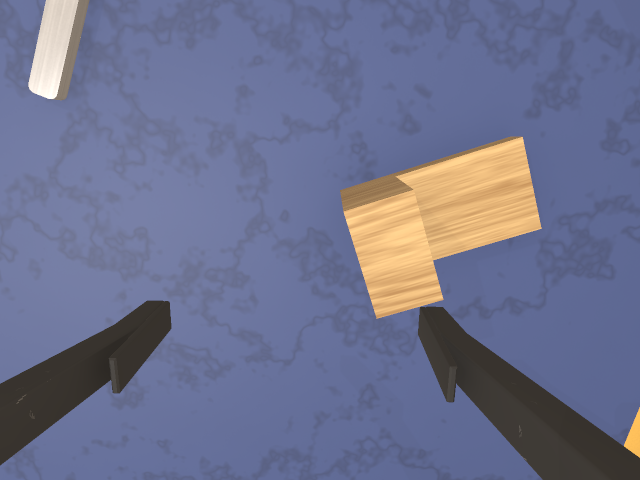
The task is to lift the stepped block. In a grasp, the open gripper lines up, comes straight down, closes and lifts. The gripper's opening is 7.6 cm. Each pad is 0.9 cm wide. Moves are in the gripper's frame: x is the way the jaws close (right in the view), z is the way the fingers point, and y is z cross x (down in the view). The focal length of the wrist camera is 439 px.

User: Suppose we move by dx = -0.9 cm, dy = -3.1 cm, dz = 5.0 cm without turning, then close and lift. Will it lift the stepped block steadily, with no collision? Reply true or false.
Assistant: false
